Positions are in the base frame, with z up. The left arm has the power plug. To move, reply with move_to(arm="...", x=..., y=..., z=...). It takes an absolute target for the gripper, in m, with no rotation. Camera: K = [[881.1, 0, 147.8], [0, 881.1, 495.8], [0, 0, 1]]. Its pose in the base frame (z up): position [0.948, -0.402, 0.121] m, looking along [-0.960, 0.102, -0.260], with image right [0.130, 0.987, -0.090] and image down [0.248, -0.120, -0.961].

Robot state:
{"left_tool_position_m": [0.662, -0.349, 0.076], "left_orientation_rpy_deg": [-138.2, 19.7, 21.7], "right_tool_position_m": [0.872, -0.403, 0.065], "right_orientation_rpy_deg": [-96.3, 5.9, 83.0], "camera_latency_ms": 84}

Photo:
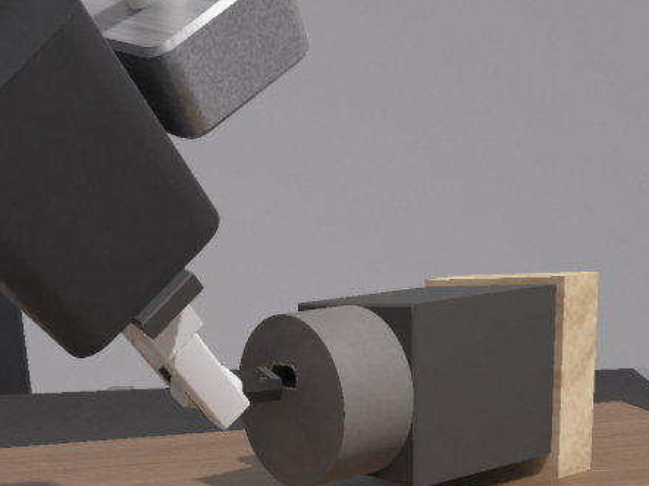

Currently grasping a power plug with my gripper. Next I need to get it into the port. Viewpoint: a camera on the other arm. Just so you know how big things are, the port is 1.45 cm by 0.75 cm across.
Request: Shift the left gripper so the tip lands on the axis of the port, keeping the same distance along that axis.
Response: move_to(arm="left", x=0.659, y=-0.350, z=0.077)
